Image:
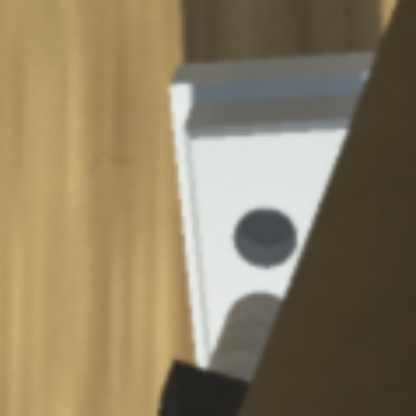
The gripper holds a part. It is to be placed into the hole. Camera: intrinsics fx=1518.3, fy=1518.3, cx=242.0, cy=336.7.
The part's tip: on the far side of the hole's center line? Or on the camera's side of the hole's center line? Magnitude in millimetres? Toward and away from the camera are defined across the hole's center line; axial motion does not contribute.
camera's side, 4 mm
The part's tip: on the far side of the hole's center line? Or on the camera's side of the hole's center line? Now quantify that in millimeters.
camera's side, 4 mm
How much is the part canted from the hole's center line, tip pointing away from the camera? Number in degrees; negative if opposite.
-2
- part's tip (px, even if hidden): (263, 323)
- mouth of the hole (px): (265, 238)
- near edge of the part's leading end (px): (266, 296)
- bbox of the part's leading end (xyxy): [233, 296, 292, 350]
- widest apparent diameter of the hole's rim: 65 px
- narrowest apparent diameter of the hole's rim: 61 px
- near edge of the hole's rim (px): (268, 207)
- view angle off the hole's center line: 20 degrees
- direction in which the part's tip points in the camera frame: [0.13, -0.41, 0.90]
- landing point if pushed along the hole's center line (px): (274, 211)
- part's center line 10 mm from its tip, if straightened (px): (259, 363)
